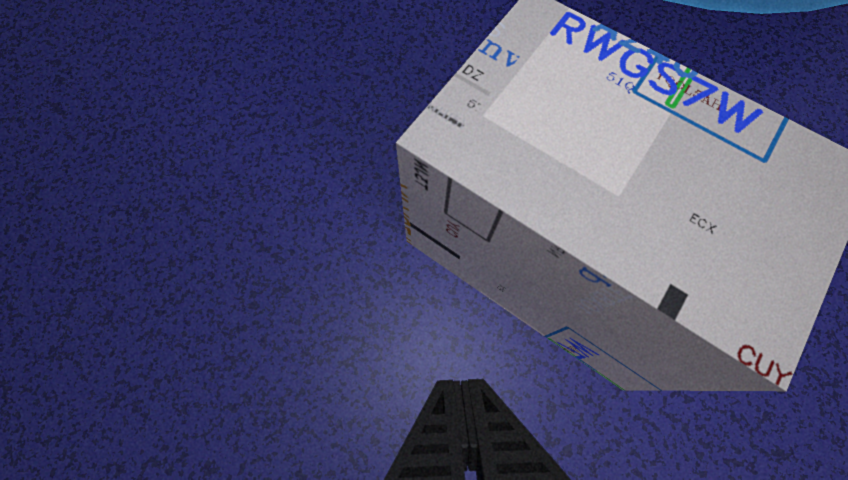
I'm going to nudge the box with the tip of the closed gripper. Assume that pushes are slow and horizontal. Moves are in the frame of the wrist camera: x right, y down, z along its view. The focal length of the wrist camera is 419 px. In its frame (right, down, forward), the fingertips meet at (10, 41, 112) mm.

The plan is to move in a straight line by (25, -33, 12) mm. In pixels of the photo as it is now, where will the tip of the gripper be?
(542, 264)

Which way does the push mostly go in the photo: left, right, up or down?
up

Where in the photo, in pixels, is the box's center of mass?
(581, 212)

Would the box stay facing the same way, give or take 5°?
Yes.
